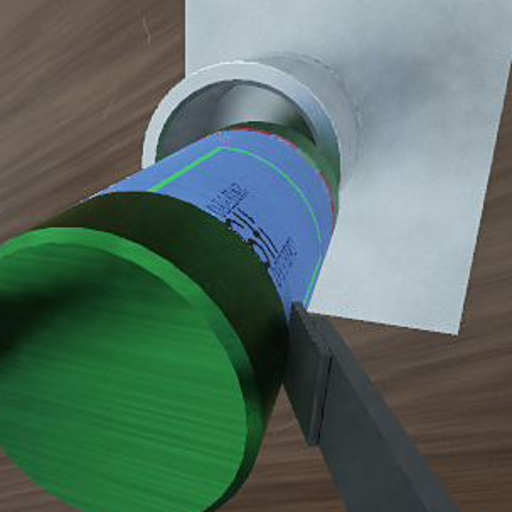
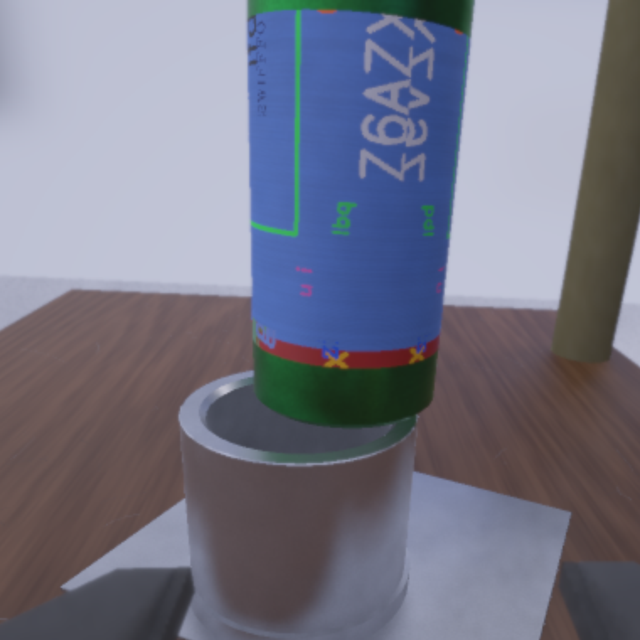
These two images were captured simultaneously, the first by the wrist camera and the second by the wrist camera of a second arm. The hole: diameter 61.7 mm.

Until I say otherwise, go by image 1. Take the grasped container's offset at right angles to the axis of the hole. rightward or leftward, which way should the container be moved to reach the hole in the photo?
leftward
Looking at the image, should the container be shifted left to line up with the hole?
Yes
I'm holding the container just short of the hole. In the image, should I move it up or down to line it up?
up
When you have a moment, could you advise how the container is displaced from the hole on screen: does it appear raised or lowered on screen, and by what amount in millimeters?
Lowered, 10.6 mm
